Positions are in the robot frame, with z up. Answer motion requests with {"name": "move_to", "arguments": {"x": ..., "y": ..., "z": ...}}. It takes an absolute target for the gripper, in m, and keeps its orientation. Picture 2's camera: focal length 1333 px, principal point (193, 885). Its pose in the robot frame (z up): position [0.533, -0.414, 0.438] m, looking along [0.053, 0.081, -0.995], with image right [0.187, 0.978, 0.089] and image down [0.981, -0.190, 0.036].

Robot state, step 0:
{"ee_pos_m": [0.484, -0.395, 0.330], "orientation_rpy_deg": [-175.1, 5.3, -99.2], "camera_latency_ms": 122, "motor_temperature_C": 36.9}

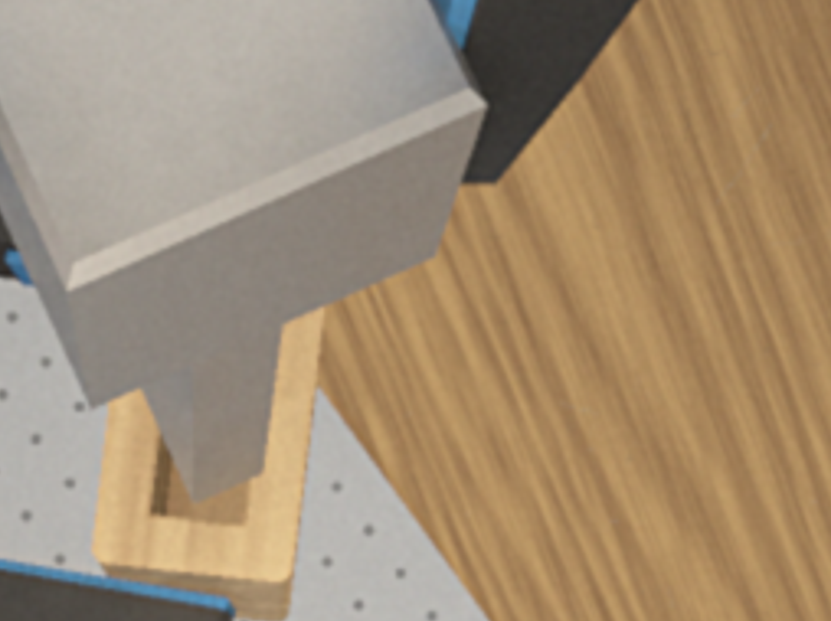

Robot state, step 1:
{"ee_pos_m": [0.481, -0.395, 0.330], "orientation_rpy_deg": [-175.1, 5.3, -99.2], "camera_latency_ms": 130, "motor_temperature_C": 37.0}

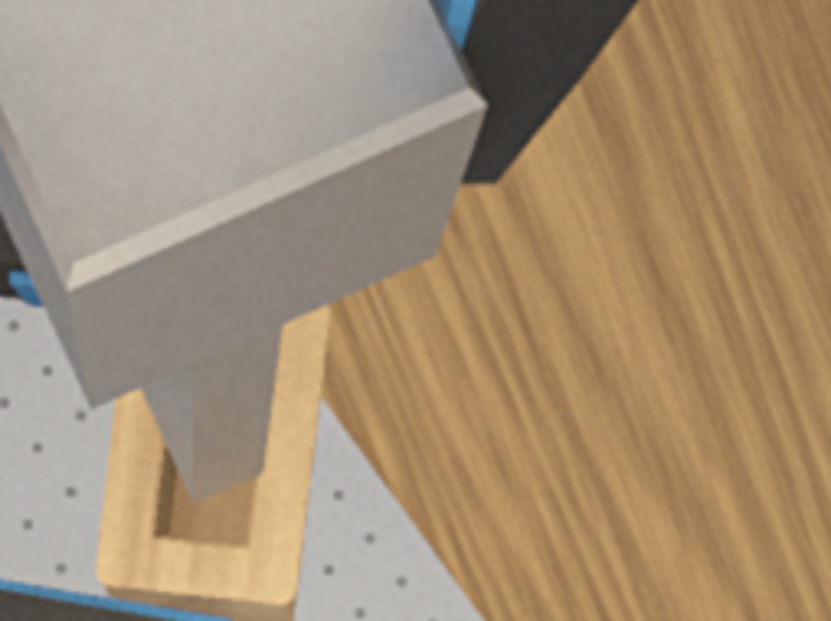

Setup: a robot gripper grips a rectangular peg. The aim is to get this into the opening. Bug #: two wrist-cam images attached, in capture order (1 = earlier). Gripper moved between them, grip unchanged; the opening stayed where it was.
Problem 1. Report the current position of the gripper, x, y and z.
[0.481, -0.395, 0.330]
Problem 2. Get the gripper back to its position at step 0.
{"name": "move_to", "arguments": {"x": 0.484, "y": -0.395, "z": 0.330}}
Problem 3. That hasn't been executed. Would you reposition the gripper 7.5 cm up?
{"name": "move_to", "arguments": {"x": 0.481, "y": -0.395, "z": 0.405}}
